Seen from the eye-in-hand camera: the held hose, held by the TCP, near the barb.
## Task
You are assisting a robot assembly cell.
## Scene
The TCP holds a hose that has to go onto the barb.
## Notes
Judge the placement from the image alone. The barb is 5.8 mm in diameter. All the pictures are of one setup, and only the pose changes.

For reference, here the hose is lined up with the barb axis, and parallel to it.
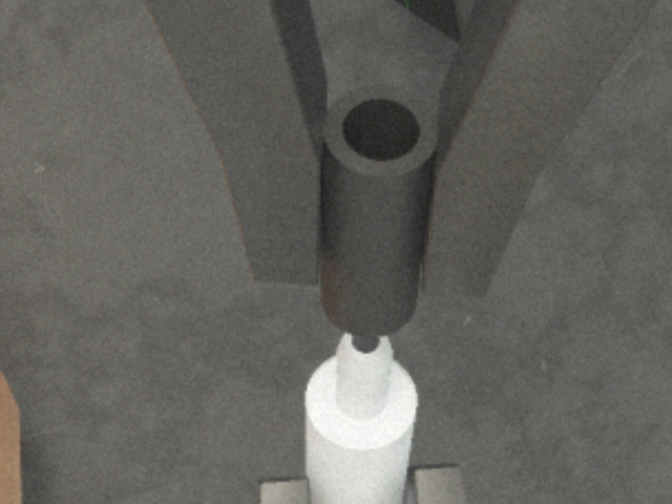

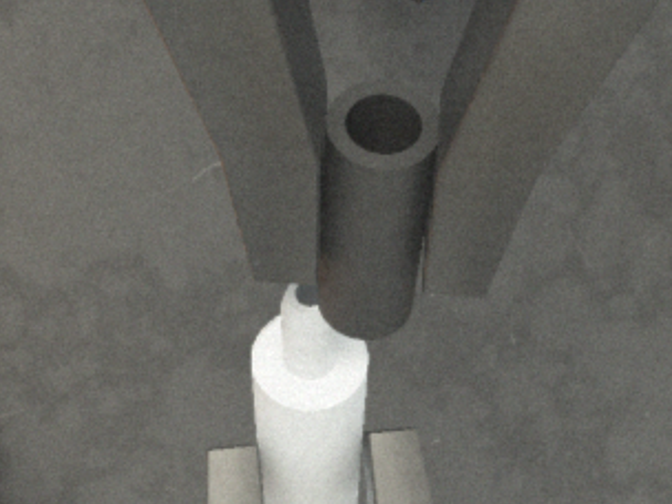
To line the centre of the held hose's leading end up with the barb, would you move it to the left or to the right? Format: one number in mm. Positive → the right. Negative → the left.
-5
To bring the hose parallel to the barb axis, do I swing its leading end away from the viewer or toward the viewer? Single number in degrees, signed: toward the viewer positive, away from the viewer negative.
-1.9
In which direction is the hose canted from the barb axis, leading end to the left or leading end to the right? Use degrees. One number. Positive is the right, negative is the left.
-1.3
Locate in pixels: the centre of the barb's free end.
(310, 293)
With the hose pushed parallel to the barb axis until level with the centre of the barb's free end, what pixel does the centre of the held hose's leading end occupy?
(364, 302)
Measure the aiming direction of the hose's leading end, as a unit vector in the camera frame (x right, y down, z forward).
[-0.09, 0.52, 0.85]
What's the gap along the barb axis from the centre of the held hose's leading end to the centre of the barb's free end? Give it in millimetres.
0 mm

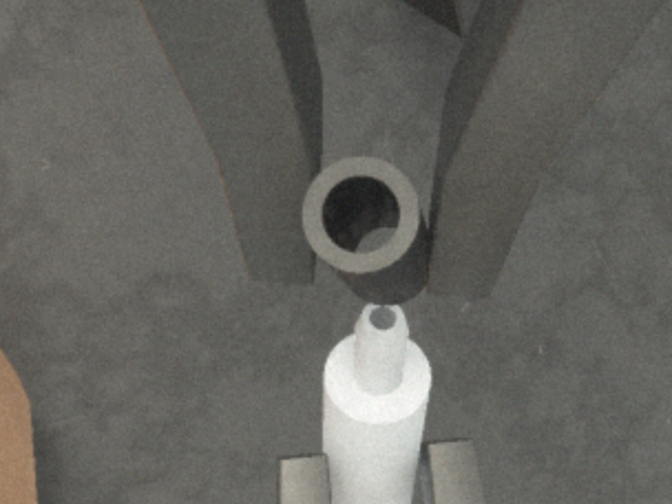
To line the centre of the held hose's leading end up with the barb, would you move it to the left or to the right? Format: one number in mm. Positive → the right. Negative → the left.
0
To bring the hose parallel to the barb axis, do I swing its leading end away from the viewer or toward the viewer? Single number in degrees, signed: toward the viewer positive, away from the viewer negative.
25.1
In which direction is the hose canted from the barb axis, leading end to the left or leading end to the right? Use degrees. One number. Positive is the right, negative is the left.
5.1
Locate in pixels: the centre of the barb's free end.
(382, 318)
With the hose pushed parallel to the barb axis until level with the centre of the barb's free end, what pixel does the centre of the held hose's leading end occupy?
(380, 329)
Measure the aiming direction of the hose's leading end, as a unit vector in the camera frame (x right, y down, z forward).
[0.06, 0.09, 0.99]
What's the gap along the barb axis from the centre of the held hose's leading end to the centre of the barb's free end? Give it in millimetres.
14 mm

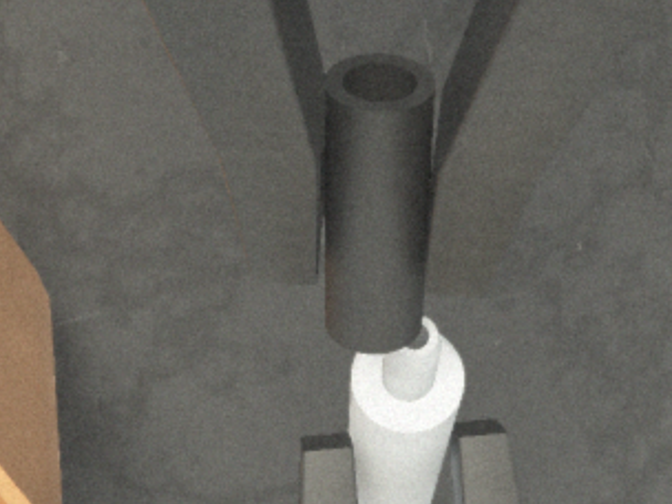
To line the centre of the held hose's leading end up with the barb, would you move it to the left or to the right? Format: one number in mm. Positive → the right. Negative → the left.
4
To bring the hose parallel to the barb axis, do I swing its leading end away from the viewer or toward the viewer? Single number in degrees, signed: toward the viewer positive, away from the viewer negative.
-28.6
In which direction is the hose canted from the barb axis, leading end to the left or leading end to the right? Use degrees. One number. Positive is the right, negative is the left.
3.7
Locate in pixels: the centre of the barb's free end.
(414, 335)
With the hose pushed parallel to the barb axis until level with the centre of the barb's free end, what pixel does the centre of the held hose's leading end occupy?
(372, 341)
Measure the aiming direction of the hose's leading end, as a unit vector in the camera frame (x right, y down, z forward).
[-0.04, 0.76, 0.65]
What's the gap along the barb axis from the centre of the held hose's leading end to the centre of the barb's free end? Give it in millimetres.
5 mm

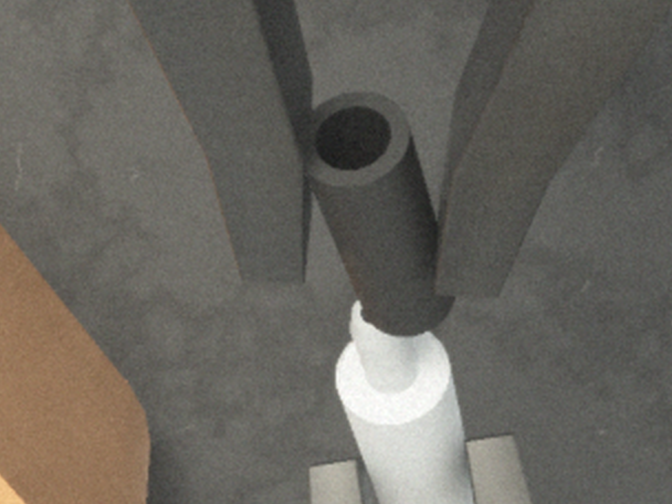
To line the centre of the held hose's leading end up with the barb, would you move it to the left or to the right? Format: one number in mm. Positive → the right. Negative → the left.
-3
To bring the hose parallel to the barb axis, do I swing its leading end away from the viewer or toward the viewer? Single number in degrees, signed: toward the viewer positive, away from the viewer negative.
0.5
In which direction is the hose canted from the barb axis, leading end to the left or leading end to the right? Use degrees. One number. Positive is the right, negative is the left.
2.9
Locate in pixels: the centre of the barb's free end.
(375, 311)
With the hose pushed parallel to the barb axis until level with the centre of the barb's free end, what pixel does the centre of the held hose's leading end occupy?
(411, 306)
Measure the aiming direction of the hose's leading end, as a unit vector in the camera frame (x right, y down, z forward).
[0.16, 0.46, 0.87]
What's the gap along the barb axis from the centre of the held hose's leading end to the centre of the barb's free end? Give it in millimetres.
2 mm

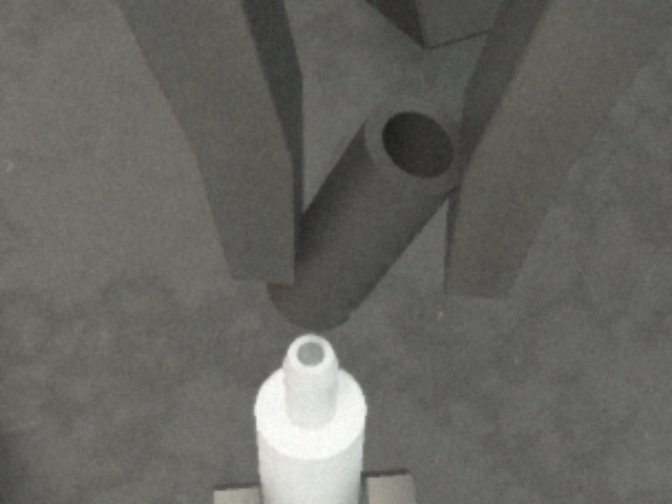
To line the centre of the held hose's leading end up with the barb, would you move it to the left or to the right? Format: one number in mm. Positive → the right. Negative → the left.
0
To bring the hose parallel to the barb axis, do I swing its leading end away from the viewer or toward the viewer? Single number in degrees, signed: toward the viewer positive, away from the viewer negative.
2.4
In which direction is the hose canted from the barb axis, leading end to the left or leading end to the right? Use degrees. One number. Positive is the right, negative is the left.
-18.9
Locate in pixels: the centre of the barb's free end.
(310, 354)
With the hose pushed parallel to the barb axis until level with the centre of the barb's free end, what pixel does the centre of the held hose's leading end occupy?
(311, 344)
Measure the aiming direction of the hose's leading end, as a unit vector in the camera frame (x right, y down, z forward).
[-0.39, 0.42, 0.82]
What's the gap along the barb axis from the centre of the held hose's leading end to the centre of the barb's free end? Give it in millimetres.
11 mm

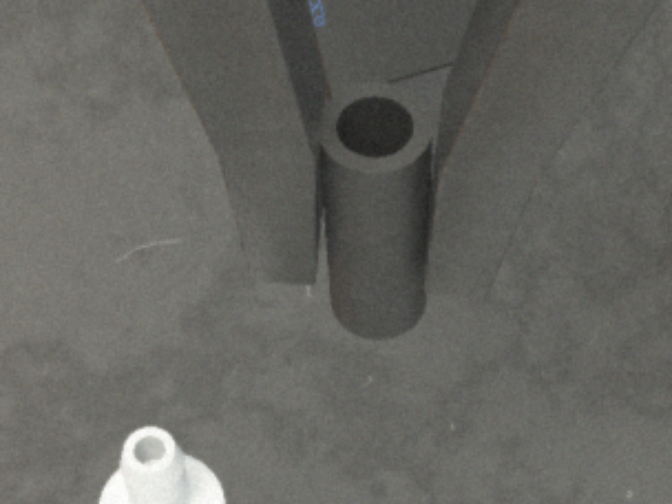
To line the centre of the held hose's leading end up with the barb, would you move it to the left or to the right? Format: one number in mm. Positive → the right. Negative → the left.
-22
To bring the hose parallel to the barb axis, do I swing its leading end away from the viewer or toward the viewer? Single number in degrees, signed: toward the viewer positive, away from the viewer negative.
-0.6
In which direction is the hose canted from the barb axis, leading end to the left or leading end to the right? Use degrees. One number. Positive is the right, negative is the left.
3.1
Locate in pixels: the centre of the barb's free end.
(149, 450)
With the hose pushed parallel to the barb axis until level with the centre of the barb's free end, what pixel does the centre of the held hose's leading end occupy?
(378, 302)
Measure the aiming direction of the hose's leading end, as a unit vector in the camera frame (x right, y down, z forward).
[-0.01, 0.51, 0.86]
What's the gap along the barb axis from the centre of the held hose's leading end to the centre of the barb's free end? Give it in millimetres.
0 mm
